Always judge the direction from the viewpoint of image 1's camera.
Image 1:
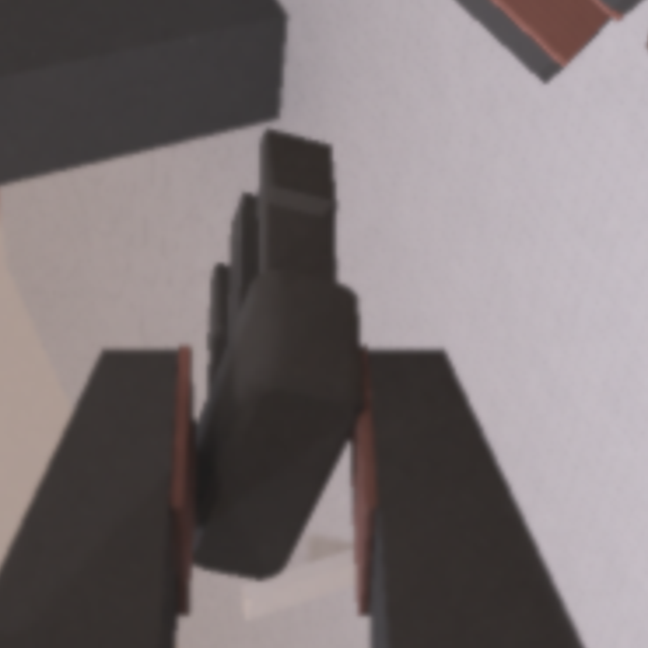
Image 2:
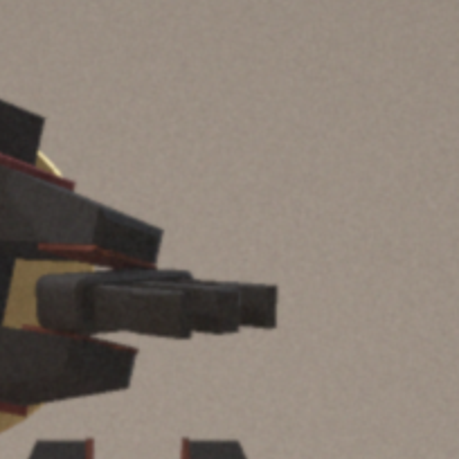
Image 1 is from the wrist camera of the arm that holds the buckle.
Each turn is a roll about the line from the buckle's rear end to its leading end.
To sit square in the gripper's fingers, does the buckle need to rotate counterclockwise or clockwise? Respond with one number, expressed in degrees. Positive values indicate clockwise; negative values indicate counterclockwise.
-17
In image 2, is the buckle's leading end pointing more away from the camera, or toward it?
Toward
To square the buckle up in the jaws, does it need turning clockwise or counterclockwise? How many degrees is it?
Counterclockwise, 17°
